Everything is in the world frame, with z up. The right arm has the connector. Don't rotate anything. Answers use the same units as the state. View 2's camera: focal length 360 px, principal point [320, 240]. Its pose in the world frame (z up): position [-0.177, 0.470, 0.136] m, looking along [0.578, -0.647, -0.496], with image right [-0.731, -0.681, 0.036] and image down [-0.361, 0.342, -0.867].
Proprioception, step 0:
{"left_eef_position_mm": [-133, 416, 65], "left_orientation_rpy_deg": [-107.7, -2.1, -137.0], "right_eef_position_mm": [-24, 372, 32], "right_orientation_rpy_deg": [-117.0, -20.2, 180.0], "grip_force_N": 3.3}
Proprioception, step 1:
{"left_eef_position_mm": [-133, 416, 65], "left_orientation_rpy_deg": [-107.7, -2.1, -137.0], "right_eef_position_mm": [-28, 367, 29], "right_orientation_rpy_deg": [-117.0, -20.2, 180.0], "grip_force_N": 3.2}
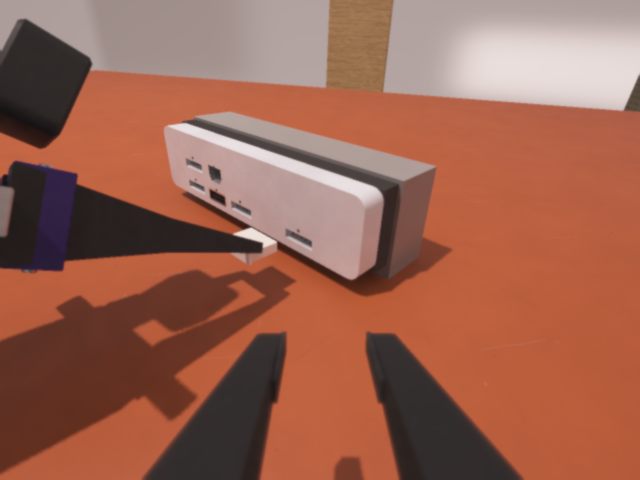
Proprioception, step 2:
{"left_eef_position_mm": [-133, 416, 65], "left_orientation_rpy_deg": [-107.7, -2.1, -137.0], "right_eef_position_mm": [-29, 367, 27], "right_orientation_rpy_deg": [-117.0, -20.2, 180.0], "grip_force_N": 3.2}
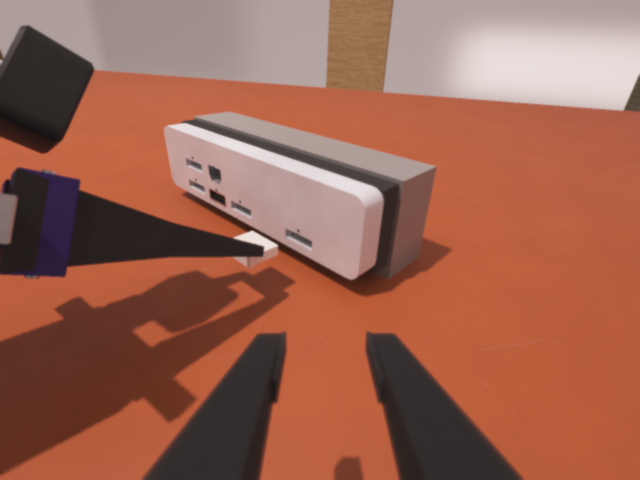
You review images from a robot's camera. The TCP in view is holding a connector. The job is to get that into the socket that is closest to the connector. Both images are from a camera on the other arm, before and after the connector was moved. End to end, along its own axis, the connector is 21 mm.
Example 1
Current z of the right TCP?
27 mm
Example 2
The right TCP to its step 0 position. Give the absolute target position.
[-24, 372, 32]
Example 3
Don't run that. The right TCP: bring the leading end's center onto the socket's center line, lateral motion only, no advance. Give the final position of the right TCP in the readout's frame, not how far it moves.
[-33, 367, 22]
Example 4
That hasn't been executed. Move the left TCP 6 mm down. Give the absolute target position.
[-133, 416, 59]
